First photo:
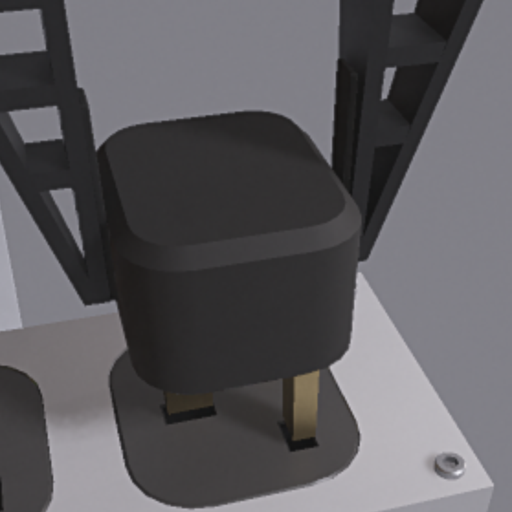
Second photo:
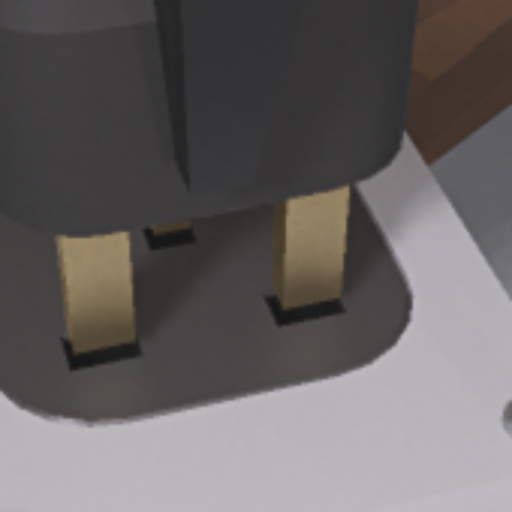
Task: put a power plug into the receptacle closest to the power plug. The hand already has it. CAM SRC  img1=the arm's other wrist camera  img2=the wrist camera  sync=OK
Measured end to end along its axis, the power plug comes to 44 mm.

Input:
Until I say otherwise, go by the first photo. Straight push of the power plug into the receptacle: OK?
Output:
Yes. It's lined up and straight, so slide it straight in.

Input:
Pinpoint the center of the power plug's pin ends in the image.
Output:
(229, 396)

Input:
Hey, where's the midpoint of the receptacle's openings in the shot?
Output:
(229, 402)

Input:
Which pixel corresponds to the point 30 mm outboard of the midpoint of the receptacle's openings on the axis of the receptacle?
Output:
(222, 261)

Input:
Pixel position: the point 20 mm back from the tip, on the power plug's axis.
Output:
(225, 306)

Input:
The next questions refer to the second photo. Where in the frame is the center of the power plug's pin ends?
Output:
(181, 255)

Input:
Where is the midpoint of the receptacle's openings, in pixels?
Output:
(180, 263)

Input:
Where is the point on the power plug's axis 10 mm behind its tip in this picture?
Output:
(178, 184)

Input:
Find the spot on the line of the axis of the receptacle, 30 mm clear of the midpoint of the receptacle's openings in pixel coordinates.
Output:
(173, 31)

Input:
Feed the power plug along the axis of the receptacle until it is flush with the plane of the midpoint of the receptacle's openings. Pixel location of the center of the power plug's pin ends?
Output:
(181, 264)

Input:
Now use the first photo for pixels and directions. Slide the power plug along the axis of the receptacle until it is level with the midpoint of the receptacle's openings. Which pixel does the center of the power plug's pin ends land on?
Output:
(230, 402)
